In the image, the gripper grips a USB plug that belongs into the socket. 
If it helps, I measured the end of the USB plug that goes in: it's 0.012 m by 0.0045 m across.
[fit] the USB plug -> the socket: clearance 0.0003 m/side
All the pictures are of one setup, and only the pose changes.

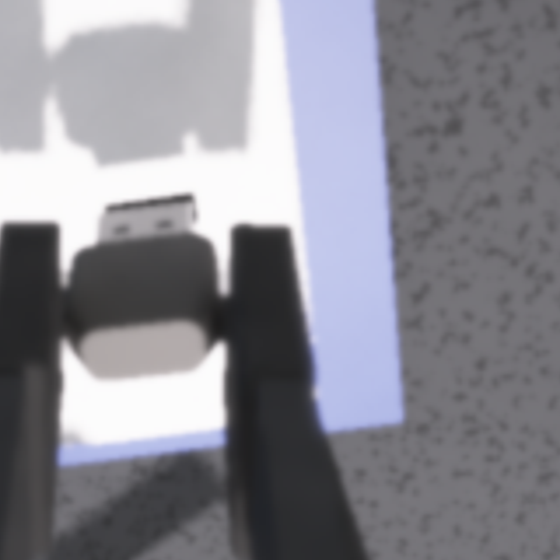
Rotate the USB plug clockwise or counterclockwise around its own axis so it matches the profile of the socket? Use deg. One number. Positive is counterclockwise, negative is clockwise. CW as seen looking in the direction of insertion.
1
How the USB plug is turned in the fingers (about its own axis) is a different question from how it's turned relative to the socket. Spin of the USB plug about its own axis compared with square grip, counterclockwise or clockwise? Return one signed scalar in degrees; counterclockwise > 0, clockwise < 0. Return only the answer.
8
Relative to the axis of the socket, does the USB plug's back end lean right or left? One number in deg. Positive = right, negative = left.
-1
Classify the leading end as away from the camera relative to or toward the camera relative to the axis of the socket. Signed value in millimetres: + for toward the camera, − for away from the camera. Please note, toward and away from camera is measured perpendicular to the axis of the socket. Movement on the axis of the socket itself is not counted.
4.6
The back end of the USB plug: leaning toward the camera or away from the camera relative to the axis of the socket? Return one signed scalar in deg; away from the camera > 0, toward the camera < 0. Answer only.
0
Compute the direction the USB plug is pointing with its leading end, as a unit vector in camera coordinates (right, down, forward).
[0.02, -0.53, 0.85]

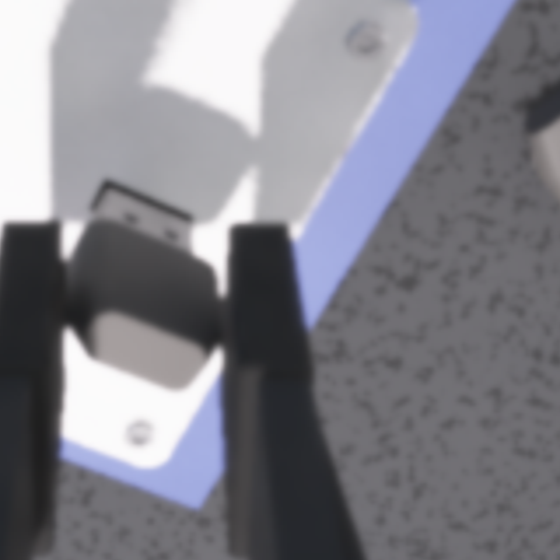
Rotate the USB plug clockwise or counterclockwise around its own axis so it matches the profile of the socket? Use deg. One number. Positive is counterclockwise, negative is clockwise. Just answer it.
0
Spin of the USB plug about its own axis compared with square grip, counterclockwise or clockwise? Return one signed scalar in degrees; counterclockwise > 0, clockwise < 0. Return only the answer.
-25
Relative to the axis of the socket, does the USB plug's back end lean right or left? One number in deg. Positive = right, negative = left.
0
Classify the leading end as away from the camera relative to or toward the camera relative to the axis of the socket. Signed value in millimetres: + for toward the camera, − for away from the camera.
-0.1
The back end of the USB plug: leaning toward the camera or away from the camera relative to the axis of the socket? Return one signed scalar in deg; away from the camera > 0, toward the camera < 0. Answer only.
0
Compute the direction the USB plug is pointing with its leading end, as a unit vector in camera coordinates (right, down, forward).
[0.01, -0.55, 0.84]

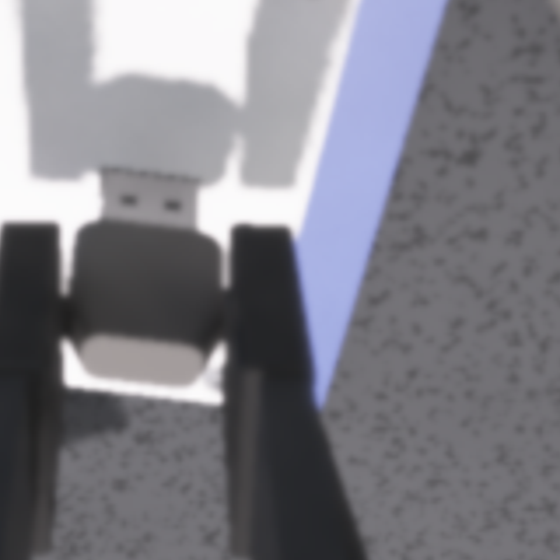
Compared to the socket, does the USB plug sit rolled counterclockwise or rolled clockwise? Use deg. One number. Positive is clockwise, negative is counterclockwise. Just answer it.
0
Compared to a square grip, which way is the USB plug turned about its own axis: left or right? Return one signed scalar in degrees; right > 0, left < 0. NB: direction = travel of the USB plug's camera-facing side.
7
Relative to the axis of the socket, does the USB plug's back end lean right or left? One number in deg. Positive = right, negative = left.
0
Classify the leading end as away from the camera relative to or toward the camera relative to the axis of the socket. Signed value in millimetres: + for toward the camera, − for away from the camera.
0.2
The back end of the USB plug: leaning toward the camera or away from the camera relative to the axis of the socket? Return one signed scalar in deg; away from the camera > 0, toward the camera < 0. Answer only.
0
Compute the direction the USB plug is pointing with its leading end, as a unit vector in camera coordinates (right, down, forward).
[0.04, -0.69, 0.72]

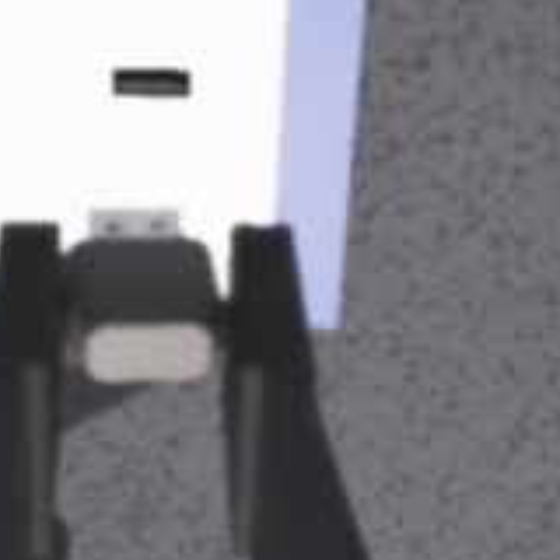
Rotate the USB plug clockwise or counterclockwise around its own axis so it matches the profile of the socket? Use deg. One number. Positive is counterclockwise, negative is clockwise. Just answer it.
0
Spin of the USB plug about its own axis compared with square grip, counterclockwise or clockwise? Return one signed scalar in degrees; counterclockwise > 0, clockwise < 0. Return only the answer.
0
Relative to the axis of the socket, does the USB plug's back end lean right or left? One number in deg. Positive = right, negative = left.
6
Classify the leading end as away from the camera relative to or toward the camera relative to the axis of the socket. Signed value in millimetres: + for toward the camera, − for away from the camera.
-1.8
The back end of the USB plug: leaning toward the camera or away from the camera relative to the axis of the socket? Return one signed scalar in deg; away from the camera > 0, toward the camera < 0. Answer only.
2
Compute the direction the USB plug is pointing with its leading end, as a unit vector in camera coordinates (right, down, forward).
[-0.06, -0.54, 0.84]
